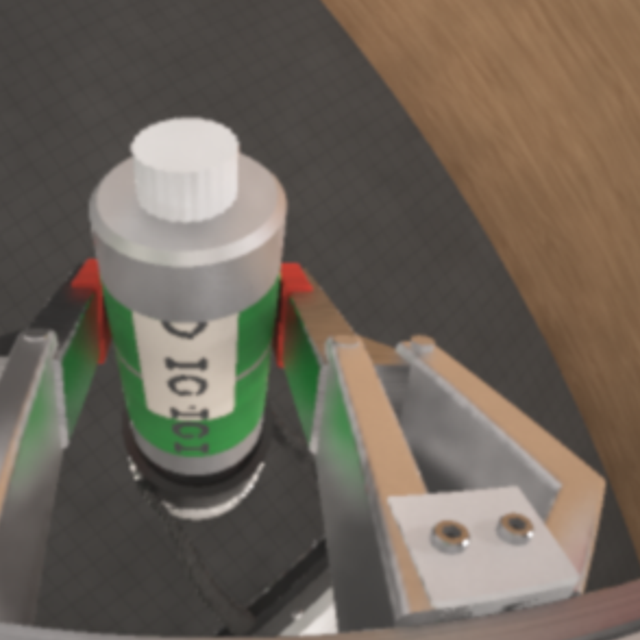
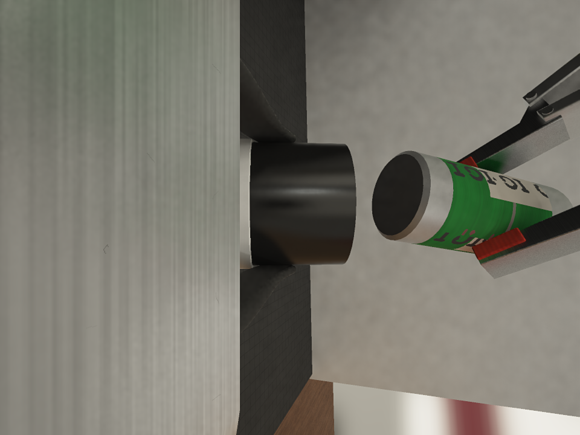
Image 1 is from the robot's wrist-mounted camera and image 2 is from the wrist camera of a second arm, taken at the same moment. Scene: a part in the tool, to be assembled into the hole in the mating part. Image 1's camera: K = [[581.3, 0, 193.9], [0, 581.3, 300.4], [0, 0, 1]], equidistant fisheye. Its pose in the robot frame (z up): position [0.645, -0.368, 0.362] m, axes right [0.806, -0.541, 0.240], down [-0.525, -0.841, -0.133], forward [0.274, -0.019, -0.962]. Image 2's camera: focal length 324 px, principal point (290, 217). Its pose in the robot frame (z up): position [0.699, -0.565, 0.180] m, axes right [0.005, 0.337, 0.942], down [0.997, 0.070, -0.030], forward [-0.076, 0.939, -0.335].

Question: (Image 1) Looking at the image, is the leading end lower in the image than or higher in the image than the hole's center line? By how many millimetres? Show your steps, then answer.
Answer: Leading end at (196, 419), hole at (197, 421)
Gap along the axis ≈ 25.0 mm
Pushed straight in, it lands at (195, 437)
Its miss has a component of 15.6 px down in the image
Scale that way ≈ 2.58 px/mm
Offset = 15.6 / 2.58 = 6.0 mm
So: Lower, 6.0 mm

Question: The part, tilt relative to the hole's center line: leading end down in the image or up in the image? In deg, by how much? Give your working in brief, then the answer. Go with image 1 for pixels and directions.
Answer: Leading end at (196, 419)
50 mm back along its center line: (192, 319)
If it were straight, that would be at (198, 366)
The difference has a component of 50.1 px up in the image
At about 3.59 px/mm, that's 50.1 / 3.59 = 14.0 mm
Its rear end leans asin(14.0 / 50) = 16° that way, so its leading end points down in the image
So: Down, 16°

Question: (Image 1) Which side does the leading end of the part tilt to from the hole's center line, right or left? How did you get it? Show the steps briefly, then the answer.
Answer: Leading end at (196, 419)
50 mm back along its center line: (192, 319)
If it were straight, that would be at (198, 366)
The difference has a component of 6.1 px left
At about 3.9 px/mm, that's 6.1 / 3.9 = 1.6 mm
Its rear end leans asin(1.6 / 50) = 2° that way, so its leading end points right
So: Right

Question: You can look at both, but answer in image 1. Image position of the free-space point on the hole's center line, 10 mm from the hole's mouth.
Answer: (197, 414)

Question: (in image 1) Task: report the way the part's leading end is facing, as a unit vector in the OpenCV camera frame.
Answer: [0.03, 0.69, 0.73]

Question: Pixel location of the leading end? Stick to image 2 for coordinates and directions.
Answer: (394, 194)

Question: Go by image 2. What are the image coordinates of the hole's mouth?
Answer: (340, 204)

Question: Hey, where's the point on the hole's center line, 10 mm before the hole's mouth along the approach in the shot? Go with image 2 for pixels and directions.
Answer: (360, 204)

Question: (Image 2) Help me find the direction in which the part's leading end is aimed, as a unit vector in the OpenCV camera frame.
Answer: [-0.94, -0.16, -0.29]

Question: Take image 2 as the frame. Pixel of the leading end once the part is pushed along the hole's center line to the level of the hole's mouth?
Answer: (342, 194)
